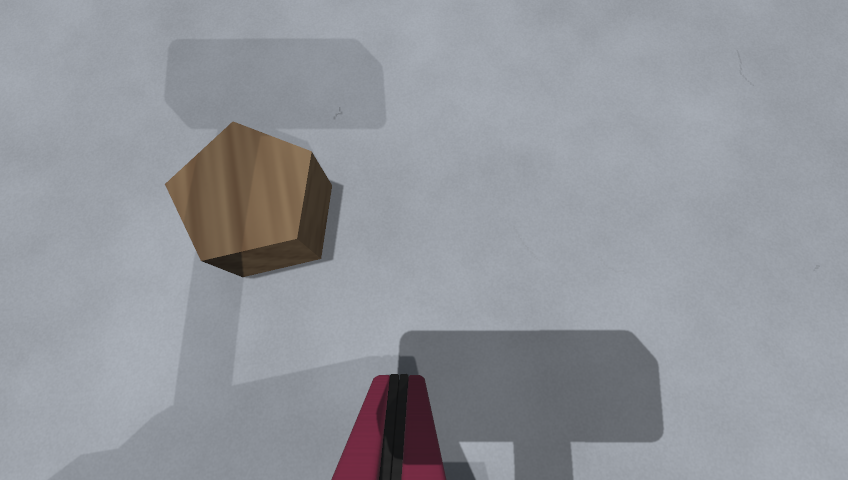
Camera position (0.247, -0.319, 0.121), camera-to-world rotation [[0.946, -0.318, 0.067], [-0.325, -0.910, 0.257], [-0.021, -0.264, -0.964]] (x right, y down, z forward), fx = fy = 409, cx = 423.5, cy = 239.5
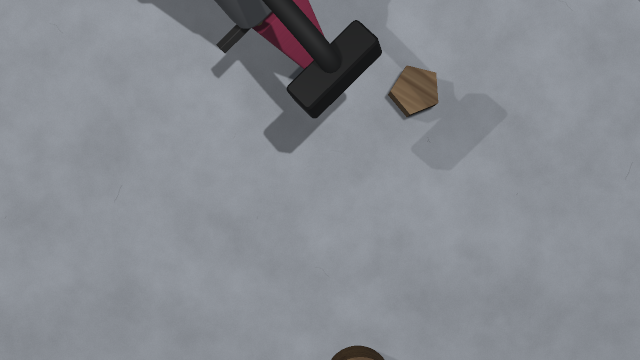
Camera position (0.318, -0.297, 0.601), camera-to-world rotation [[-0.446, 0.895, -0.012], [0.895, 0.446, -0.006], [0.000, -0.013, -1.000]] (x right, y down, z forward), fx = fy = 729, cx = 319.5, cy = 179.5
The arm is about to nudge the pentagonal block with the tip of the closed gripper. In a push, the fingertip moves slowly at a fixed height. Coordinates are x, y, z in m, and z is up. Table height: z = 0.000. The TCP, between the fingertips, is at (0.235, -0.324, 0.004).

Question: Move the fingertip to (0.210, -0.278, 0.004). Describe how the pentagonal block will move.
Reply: It slides, and turns clockwise by about 15° (seen from above).
